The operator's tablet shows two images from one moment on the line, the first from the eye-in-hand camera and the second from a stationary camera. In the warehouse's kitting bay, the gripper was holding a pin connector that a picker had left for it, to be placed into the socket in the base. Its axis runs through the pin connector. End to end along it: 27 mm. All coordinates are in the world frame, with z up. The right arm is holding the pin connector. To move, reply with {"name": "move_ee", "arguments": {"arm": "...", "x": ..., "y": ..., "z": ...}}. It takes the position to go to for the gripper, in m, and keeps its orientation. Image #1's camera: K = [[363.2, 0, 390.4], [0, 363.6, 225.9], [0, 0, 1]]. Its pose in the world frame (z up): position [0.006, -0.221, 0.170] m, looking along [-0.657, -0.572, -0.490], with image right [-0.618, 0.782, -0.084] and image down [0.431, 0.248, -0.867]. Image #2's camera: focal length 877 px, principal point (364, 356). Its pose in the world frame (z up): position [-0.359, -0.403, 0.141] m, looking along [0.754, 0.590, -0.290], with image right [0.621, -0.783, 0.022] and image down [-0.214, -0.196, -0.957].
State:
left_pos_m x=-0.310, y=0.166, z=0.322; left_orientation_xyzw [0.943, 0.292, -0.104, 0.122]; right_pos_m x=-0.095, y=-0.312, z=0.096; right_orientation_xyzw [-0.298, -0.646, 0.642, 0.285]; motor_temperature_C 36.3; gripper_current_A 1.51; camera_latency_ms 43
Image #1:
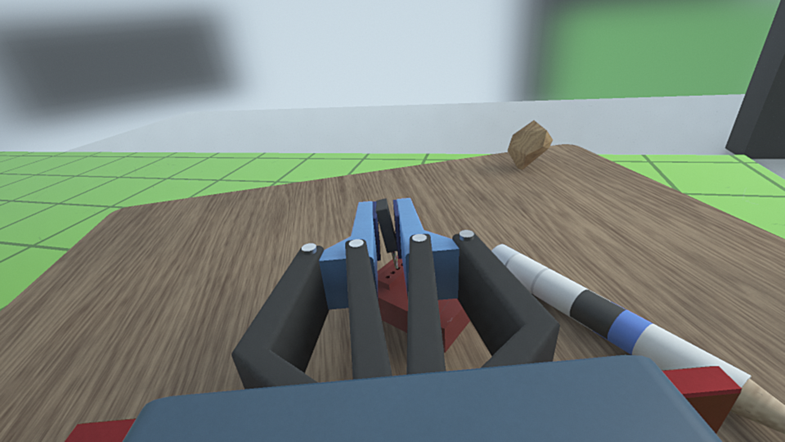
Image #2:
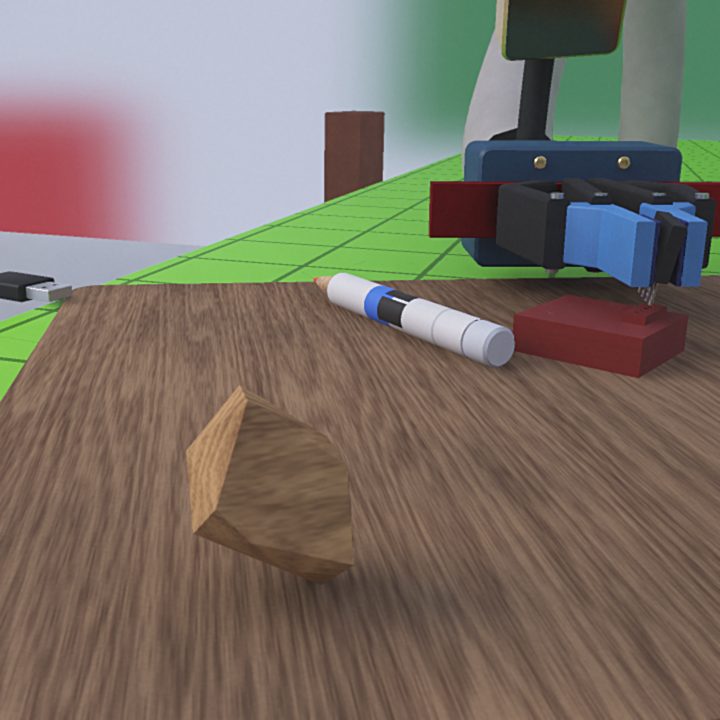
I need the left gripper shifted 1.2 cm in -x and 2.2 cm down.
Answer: {"name": "move_ee", "arguments": {"arm": "left", "x": -0.322, "y": 0.166, "z": 0.300}}
